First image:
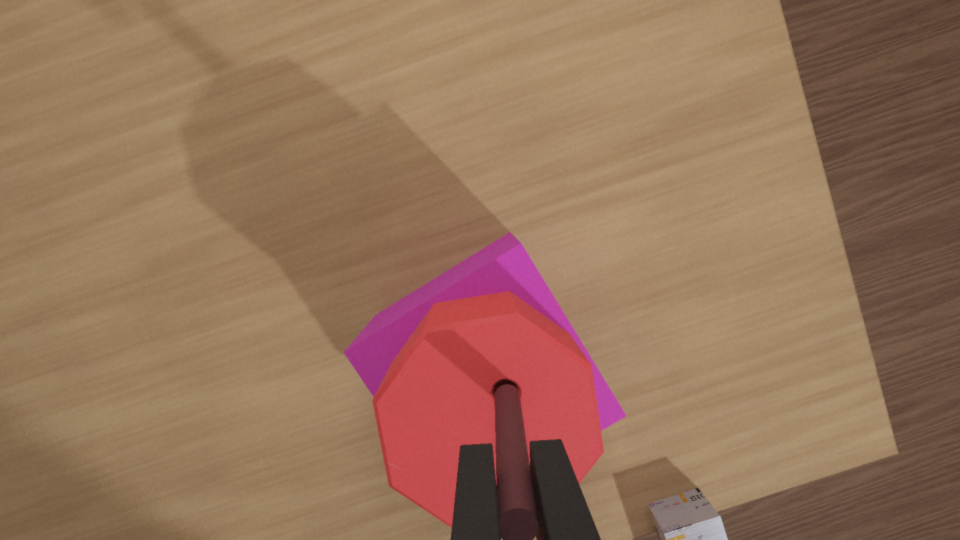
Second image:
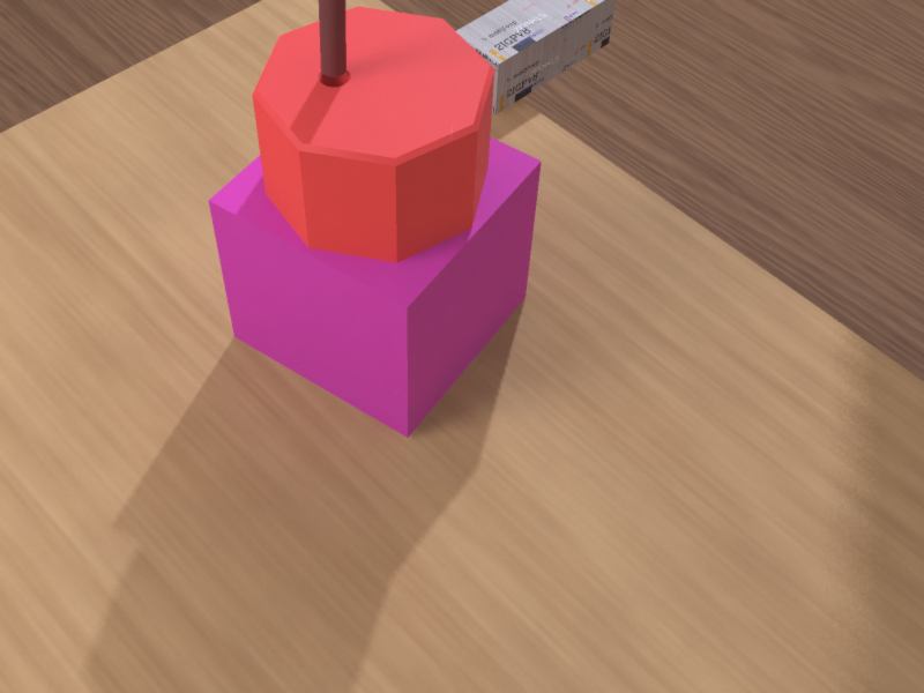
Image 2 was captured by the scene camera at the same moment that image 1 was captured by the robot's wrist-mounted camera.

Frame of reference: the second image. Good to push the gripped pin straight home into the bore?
Yes. It's lined up and straight, so slide it straight in.
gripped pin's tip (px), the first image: (507, 396)
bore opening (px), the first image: (505, 393)
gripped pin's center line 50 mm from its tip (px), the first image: (513, 469)
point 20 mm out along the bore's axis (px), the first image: (509, 415)
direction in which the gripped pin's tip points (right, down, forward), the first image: [0.01, -0.15, 0.99]
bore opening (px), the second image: (334, 76)
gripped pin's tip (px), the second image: (333, 68)
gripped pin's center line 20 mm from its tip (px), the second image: (332, 19)
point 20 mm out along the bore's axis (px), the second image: (331, 27)
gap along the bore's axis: 3.2 mm
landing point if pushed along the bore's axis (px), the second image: (334, 76)
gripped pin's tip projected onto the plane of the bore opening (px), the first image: (506, 393)
